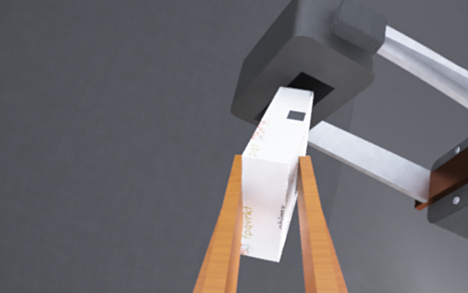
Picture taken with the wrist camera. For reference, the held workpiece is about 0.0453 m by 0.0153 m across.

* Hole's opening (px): (291, 104)
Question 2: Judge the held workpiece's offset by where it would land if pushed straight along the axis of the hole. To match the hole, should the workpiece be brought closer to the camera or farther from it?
Closer
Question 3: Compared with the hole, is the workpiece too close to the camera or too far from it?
Too far
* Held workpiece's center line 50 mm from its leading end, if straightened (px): (277, 231)
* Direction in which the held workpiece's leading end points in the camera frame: [0.19, -0.49, 0.85]
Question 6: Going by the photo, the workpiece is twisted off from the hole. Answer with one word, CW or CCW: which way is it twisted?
CCW
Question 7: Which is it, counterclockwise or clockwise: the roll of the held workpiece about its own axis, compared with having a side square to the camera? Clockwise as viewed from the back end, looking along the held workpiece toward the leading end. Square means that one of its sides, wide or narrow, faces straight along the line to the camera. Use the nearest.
Counterclockwise
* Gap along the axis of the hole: 14.5 mm
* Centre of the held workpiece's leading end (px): (292, 132)
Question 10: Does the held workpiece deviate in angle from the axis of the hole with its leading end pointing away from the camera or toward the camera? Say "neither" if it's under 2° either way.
Away
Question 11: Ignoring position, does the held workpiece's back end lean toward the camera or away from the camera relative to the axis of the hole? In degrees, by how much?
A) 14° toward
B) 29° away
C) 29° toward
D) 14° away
C
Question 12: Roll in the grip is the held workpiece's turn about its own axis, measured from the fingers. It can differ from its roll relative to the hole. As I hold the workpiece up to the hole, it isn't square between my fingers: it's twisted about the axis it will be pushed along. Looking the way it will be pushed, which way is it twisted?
Clockwise
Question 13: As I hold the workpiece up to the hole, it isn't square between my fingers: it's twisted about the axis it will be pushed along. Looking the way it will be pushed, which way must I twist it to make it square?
Counterclockwise
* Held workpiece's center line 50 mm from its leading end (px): (269, 193)
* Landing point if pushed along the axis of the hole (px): (295, 108)
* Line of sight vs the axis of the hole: 53°
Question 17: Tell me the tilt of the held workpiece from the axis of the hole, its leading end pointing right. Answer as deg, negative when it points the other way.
6
